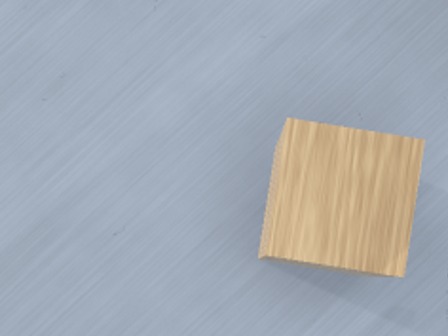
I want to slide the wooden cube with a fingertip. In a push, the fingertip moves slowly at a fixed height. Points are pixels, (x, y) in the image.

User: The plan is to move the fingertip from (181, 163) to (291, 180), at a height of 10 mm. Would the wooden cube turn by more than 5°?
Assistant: Yes
